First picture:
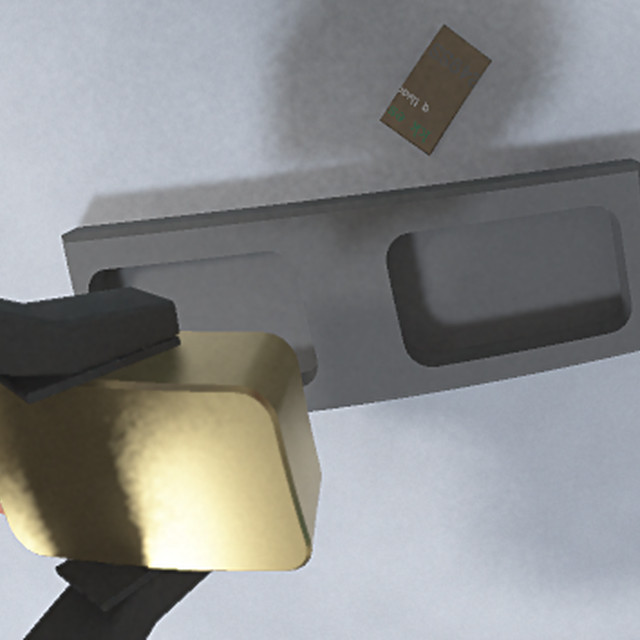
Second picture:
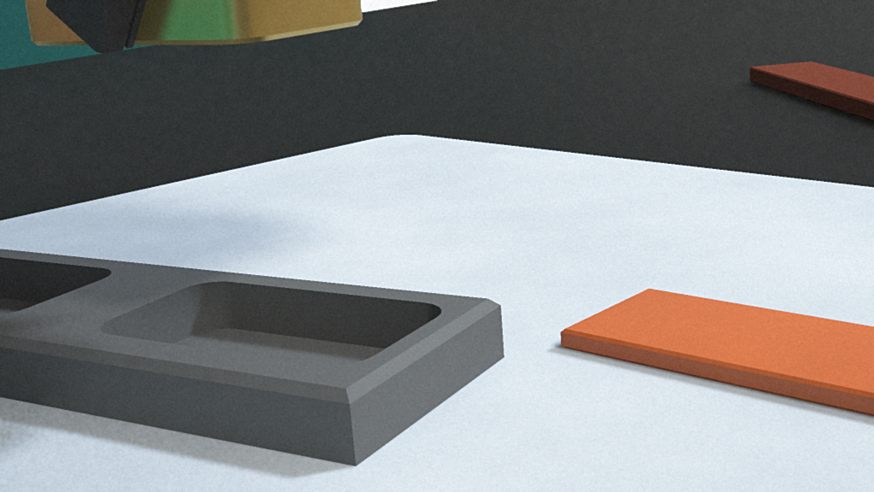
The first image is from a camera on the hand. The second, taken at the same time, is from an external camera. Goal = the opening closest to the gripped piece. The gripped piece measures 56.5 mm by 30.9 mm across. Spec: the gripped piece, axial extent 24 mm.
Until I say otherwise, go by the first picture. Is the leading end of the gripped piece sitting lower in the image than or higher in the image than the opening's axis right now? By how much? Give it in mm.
2 mm higher
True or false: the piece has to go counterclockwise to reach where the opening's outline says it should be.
True.
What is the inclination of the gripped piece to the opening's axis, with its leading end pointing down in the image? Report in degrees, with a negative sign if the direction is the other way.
0
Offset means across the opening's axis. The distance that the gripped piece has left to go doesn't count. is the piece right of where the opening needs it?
yes
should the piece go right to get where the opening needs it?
no
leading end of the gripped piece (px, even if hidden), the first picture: [165, 415]
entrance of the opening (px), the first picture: [198, 331]
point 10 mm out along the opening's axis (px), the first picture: [186, 345]
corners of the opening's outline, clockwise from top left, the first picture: [82, 271], [291, 248], [324, 384], [120, 406]
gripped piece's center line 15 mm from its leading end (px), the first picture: [141, 454]
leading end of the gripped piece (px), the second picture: [193, 34]
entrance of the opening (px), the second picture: [268, 318]
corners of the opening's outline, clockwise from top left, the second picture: [84, 330], [205, 279], [455, 305], [351, 369]
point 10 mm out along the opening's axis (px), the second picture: [262, 265]
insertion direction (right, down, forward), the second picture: [0.08, 0.96, 0.26]
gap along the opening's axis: 51 mm
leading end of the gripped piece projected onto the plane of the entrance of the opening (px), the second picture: [229, 315]
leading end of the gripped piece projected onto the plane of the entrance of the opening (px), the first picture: [226, 323]
